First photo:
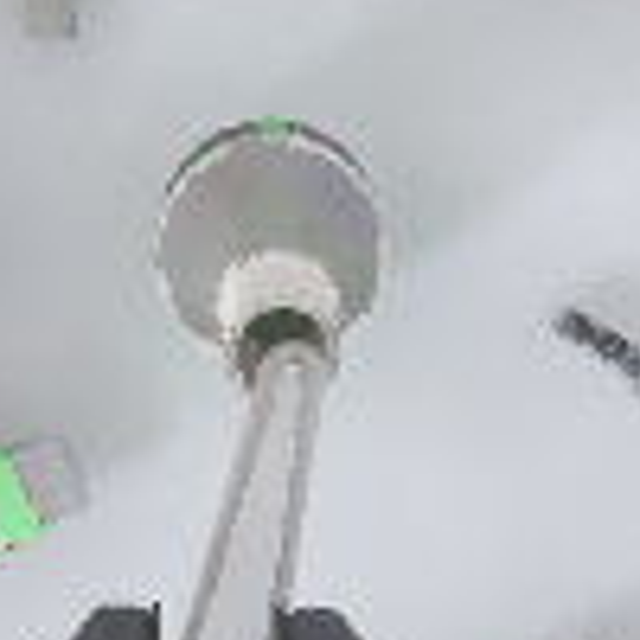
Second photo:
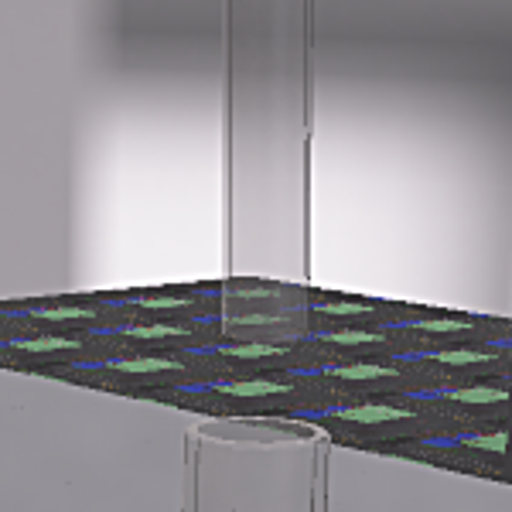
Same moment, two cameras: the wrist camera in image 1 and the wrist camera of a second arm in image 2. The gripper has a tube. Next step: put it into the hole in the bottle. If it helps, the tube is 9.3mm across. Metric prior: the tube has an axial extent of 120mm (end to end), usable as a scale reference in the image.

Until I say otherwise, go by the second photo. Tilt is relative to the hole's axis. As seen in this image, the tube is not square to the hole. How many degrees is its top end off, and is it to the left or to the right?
2 degrees, to the left
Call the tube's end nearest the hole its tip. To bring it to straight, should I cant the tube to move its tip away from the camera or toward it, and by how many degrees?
Tip toward the camera, 5°
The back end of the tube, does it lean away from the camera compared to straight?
No
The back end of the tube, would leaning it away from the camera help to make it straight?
Yes
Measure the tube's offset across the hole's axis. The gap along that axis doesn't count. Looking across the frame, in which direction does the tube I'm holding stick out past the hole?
To the right.
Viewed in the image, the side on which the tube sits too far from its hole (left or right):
Right
